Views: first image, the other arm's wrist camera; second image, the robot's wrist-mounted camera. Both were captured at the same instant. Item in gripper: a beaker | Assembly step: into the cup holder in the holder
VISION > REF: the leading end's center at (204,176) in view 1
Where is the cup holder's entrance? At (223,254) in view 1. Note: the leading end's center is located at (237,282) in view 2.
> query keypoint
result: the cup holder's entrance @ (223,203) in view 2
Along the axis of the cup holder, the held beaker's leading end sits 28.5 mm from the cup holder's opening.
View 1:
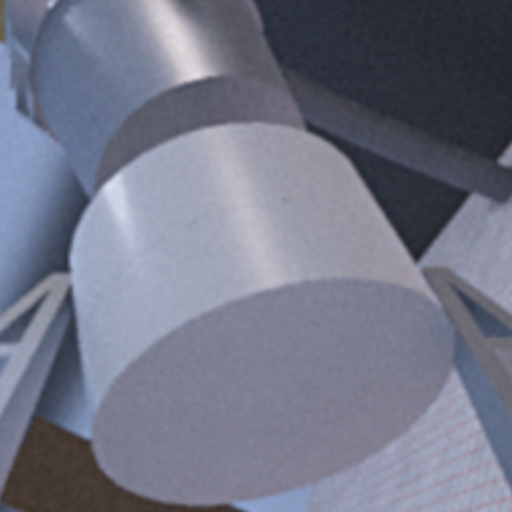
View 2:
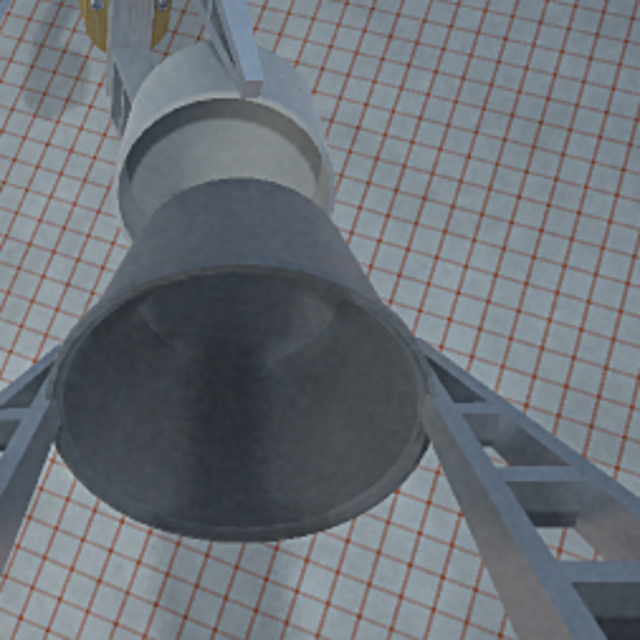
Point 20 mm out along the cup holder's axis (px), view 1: (200,188)
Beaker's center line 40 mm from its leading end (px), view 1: (156,83)
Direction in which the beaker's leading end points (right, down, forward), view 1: [0.32, 0.69, -0.65]
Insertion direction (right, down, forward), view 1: [0.22, 0.69, -0.69]
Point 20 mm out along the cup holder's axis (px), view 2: (222,248)
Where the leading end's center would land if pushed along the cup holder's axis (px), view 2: (235,214)
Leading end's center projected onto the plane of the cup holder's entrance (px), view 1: (237,265)
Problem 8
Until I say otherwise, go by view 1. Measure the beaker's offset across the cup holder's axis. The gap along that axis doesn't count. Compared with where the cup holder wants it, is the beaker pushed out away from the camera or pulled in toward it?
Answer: Pushed out
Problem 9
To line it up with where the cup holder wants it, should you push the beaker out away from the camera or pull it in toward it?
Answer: Pull in
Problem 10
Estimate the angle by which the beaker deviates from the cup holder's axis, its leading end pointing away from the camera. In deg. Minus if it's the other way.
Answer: 3
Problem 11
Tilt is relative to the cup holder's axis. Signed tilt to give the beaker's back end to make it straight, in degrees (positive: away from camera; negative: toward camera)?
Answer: +3°
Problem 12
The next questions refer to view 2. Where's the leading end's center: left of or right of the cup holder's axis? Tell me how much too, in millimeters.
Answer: Right, 3 mm
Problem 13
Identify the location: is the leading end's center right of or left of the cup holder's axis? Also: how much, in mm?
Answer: Right, 3 mm
